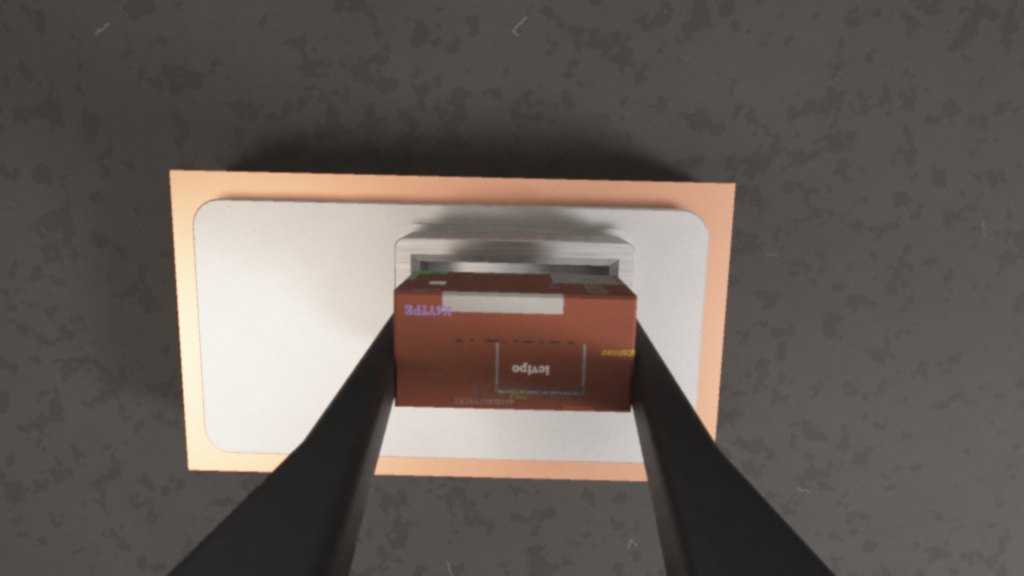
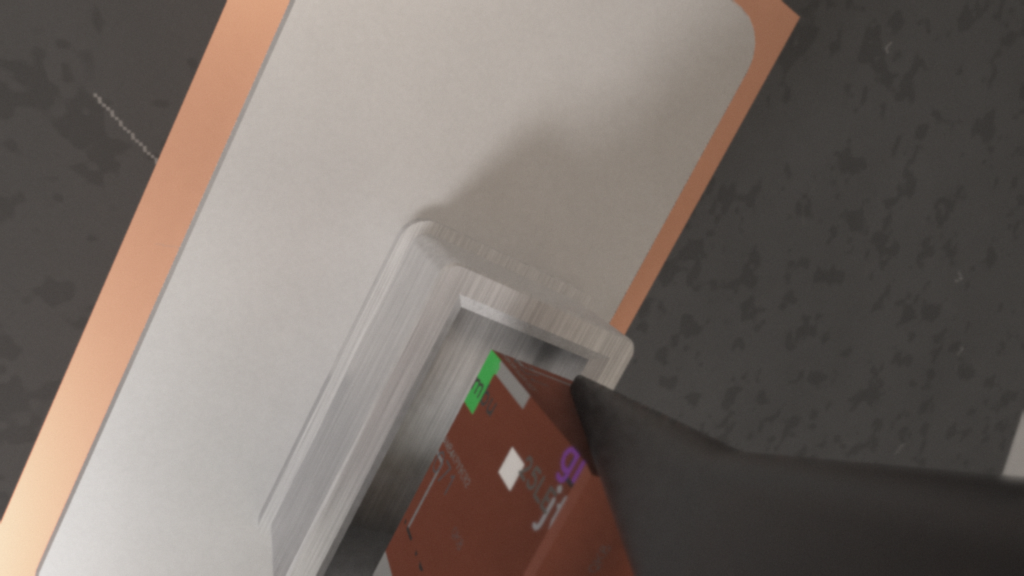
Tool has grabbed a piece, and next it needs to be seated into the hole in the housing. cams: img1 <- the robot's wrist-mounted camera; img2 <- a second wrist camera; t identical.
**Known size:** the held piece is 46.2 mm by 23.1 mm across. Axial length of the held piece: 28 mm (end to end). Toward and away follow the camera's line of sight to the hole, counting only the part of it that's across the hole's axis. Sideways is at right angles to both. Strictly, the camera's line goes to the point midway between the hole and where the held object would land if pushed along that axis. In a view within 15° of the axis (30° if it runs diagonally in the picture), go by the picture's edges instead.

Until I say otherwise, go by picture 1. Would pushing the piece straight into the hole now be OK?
Yes. It's lined up and straight, so push it straight in.
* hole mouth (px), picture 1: (513, 312)
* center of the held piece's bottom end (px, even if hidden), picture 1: (514, 321)
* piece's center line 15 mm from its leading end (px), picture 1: (514, 337)
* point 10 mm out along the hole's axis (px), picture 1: (513, 321)
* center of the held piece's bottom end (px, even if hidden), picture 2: (483, 516)
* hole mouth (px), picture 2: (462, 472)
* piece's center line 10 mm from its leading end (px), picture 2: (507, 565)
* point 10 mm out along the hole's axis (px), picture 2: (482, 511)
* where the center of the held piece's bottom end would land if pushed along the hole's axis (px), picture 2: (461, 474)
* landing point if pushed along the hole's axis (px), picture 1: (515, 312)
